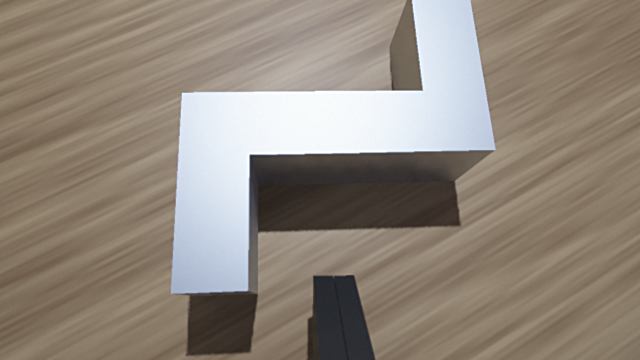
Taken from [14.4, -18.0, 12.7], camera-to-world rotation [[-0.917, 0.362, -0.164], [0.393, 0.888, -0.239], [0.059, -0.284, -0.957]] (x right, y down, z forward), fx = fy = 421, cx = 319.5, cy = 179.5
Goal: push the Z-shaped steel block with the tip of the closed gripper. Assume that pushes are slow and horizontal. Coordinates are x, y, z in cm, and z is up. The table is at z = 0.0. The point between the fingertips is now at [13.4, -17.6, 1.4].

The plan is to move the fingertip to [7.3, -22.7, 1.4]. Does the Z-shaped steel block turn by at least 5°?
Yes.
